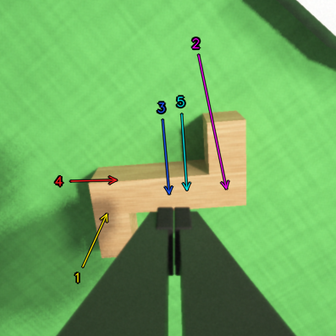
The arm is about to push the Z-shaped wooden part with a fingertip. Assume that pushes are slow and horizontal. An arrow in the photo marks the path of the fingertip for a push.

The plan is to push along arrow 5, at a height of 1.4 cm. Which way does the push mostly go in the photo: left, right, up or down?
down

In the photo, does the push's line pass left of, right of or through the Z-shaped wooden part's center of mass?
Right of it

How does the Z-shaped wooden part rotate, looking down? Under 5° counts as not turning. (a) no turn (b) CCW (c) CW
c
